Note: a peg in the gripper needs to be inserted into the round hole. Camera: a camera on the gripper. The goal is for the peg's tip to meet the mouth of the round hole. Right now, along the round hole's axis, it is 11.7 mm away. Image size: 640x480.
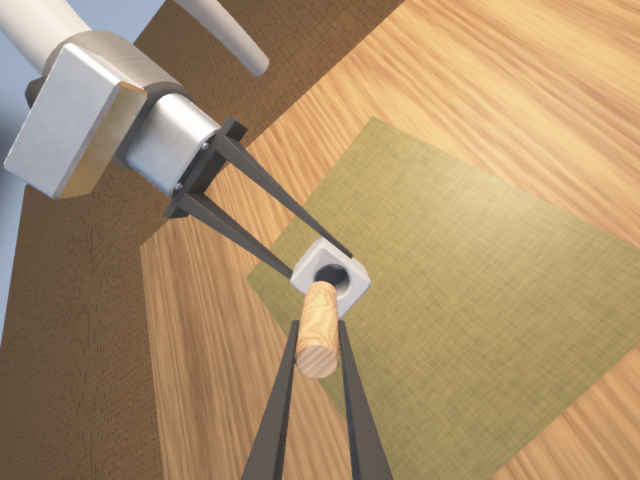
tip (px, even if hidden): (321, 294)
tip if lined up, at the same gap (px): (333, 289)
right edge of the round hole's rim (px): (350, 282)
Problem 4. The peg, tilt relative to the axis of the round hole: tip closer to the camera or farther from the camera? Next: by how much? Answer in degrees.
closer, 3.8°
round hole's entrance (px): (332, 282)
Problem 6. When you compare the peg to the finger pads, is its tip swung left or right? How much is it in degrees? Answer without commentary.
right, 2.3°
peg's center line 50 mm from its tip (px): (317, 347)
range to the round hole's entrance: 18.7 cm
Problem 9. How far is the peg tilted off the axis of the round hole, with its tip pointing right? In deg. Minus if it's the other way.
1.5
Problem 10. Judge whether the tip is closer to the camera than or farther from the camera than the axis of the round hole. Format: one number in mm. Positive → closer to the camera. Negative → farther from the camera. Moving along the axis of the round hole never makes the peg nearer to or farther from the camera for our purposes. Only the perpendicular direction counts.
-3.4
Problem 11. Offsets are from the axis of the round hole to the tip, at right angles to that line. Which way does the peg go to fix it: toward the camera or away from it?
Toward the camera, 3.4 mm.
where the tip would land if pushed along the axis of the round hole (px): (321, 287)
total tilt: 4.1°
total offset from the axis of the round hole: 8.2 mm
